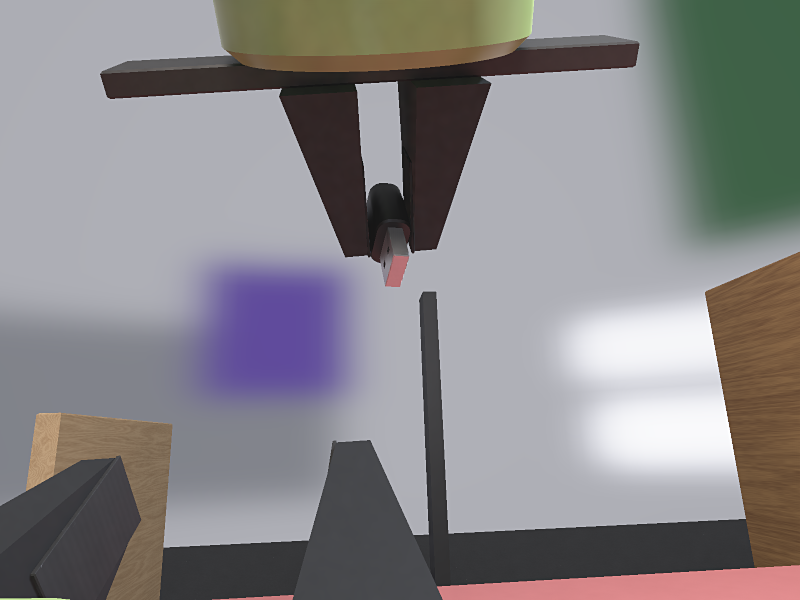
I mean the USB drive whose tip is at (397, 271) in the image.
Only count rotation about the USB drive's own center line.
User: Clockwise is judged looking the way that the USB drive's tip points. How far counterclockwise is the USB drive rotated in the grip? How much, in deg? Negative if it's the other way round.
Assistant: +13
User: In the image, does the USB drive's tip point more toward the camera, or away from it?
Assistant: toward
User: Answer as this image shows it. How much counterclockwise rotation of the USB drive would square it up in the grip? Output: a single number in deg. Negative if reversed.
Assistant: +13
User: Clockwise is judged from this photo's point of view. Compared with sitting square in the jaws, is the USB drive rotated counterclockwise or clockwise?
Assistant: clockwise
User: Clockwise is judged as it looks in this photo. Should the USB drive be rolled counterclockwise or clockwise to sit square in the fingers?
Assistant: counterclockwise
